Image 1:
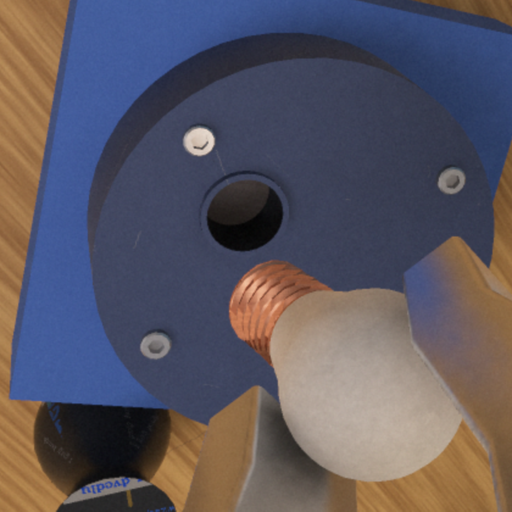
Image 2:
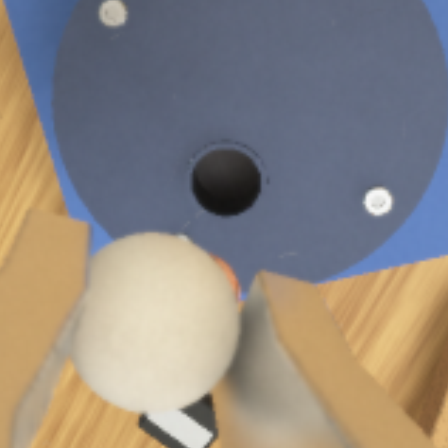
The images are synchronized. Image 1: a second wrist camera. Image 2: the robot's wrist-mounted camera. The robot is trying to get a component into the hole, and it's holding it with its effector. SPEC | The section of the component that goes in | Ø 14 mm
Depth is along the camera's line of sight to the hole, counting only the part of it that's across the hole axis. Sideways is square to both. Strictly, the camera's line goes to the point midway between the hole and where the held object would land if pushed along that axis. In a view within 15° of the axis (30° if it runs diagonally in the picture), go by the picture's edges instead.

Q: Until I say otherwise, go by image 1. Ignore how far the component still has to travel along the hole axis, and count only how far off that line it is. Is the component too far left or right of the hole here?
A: left
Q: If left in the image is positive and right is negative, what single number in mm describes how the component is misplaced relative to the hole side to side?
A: +2.7 mm
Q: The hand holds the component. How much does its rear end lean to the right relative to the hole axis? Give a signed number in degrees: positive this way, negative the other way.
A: +15
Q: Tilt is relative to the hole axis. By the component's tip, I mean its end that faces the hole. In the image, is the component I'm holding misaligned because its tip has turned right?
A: No
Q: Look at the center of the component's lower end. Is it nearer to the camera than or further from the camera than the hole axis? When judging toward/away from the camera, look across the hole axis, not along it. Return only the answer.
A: nearer
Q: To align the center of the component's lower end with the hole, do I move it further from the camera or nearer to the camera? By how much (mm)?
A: further, 6.6 mm
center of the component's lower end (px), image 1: (268, 301)
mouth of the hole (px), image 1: (245, 216)
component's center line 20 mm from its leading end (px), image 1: (335, 354)
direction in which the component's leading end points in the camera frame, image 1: [-0.55, -0.27, 0.79]
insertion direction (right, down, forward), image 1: [-0.30, -0.34, 0.89]
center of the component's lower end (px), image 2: (200, 291)
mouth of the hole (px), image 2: (226, 182)
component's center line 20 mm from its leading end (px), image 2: (169, 310)
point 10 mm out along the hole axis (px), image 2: (223, 194)
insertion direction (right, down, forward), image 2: [0.12, -0.19, 0.97]
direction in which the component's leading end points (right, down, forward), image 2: [0.28, 0.03, 0.96]
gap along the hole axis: 46.8 mm
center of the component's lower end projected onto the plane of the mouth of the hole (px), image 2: (216, 213)
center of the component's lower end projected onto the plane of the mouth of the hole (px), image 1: (219, 193)
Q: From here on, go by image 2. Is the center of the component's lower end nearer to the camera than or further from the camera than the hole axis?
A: further
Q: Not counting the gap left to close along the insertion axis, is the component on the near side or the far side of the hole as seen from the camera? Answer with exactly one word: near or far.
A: far
